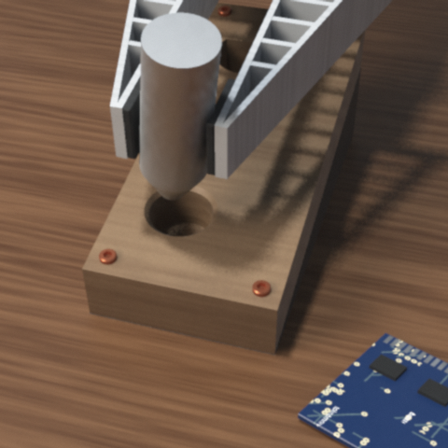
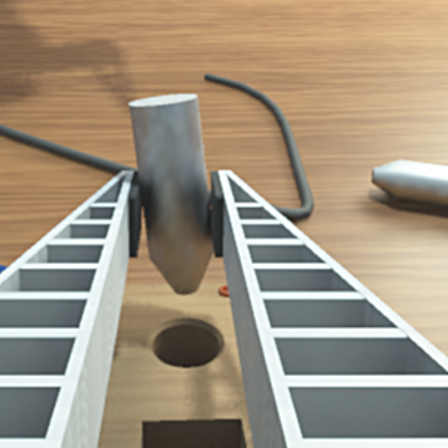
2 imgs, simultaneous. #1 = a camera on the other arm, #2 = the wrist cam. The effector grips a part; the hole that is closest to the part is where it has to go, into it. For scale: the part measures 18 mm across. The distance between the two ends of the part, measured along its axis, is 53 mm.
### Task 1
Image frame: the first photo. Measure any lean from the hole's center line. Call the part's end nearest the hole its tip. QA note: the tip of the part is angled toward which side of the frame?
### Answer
Left

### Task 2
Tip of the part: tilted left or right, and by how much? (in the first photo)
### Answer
Left by 5°

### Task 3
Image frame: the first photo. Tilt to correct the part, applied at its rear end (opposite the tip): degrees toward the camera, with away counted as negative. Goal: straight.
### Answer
-7°

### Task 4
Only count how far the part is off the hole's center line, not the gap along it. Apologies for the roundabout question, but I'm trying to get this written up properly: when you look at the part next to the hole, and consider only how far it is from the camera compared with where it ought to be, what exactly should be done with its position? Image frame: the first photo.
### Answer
Move it farther from the camera

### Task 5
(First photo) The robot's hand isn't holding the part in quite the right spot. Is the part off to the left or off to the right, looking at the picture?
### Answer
It's off to the left.
